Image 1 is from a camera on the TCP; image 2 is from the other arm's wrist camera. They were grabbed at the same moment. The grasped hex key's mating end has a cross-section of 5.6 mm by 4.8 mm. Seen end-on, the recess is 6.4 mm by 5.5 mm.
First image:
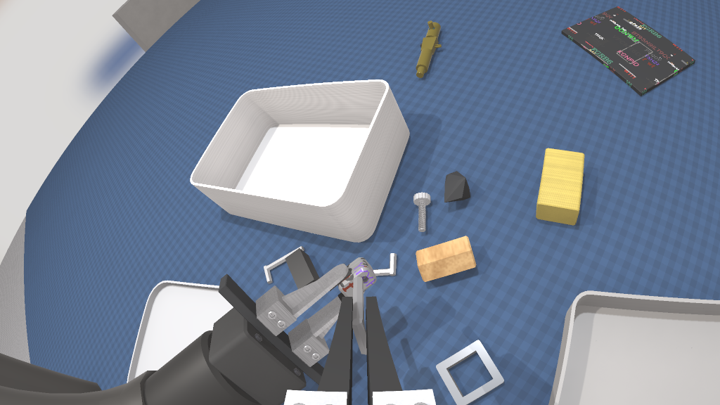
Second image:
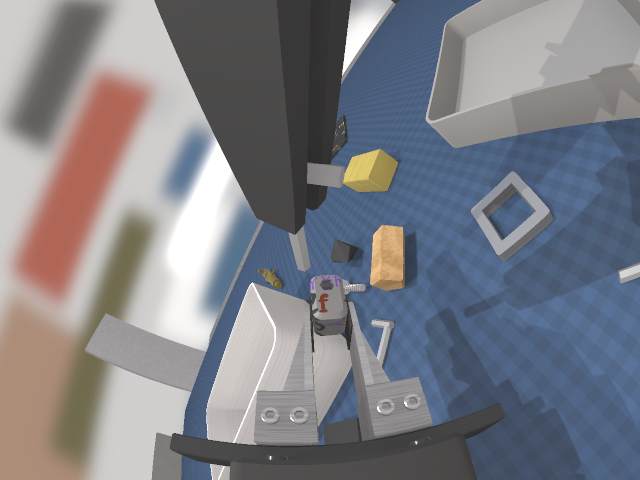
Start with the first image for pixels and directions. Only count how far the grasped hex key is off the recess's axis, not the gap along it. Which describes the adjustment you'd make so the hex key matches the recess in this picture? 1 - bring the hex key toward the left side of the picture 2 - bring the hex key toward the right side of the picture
2
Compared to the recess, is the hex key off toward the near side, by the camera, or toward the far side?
Toward the near side, 8 mm.
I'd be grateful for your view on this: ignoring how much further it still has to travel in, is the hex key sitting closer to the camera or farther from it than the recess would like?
closer
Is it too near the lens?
Yes
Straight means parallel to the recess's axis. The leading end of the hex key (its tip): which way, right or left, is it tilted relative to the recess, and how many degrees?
Right, 9.0°
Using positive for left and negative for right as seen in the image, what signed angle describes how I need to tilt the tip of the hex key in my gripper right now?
9.0°
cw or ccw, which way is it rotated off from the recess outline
cw
